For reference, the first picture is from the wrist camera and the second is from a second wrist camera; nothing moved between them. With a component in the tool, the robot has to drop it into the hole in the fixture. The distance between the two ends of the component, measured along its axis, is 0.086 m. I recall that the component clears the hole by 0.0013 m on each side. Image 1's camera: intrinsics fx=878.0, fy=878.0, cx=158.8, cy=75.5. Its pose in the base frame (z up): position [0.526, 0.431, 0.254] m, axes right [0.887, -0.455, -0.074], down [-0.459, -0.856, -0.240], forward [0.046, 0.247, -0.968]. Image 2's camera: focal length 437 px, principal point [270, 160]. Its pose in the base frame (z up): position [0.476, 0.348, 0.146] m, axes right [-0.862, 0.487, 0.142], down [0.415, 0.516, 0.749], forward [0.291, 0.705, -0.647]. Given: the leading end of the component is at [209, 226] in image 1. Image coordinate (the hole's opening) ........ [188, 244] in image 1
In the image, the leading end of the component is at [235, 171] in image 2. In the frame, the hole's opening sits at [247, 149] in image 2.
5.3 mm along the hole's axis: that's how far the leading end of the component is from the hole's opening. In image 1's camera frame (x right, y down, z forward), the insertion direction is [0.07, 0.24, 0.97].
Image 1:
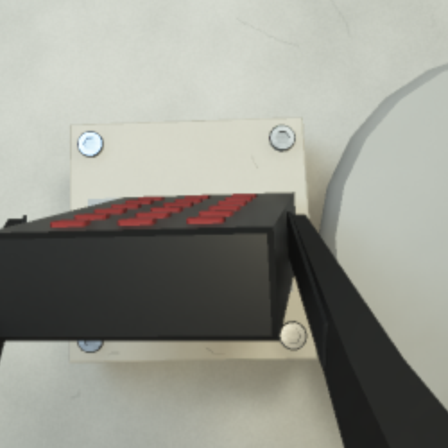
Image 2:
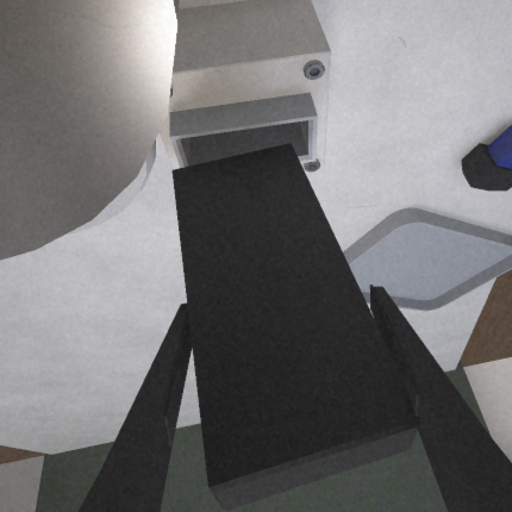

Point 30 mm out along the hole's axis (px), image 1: [181, 236]
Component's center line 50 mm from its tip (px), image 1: [172, 253]
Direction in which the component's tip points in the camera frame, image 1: [0.18, 0.08, 0.98]
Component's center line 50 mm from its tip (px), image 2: [272, 300]
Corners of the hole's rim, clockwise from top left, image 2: [179, 141], [309, 122], [308, 157], [190, 174]
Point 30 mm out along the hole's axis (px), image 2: [258, 226]
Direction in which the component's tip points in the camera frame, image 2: [-0.24, -0.62, 0.75]
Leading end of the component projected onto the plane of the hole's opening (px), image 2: [233, 159]
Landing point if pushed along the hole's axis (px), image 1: [209, 228]

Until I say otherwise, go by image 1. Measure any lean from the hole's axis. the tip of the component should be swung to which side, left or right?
left

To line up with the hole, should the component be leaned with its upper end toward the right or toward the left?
Its upper end should be leaned toward the right.

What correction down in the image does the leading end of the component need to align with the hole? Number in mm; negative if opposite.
3.7

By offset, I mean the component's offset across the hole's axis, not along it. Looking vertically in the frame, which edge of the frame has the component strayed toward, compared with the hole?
The top edge

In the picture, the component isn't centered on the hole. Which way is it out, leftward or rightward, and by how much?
Rightward, 5.0 mm

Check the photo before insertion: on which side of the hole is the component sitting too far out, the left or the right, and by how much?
The right, 5.0 mm

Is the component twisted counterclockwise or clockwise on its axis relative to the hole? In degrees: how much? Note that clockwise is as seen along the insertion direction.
0°

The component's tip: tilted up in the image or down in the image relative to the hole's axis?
Up

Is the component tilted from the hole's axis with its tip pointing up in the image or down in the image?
Up
